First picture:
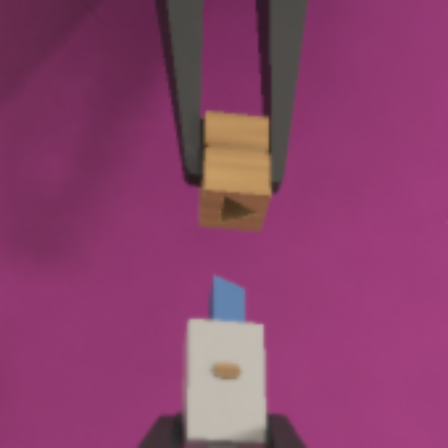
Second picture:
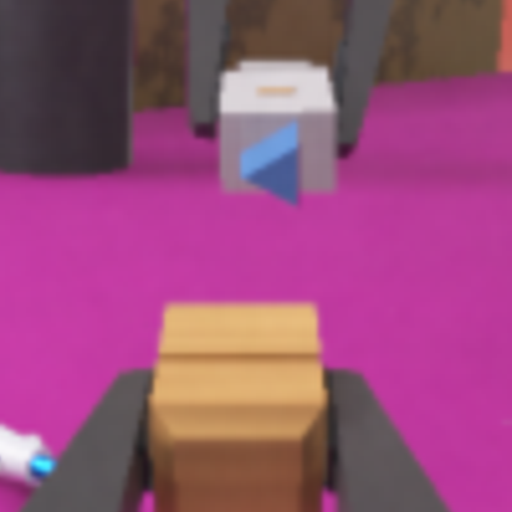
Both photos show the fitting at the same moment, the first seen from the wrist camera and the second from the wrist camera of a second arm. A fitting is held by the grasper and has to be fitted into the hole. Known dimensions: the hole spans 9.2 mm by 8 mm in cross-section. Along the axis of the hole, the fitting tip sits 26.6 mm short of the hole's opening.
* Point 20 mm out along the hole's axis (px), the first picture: [234, 289]
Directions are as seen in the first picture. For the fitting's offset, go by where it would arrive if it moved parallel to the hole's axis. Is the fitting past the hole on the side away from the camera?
No
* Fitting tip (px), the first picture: [222, 286]
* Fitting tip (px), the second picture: [279, 177]
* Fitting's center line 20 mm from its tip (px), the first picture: [222, 381]
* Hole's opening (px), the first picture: [233, 211]
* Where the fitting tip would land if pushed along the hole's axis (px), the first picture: [222, 175]
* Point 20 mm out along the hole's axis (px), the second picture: [242, 292]
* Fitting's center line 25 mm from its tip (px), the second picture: [276, 121]
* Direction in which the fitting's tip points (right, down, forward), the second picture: [0.00, 0.37, -0.93]
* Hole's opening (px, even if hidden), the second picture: [240, 365]
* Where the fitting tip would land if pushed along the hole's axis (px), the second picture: [283, 258]
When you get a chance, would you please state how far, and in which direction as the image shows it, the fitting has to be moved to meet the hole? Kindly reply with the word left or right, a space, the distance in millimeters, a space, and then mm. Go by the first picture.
right 2.4 mm
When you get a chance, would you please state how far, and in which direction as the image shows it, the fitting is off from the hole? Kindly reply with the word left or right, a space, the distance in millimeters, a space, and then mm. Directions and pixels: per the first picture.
left 2.4 mm
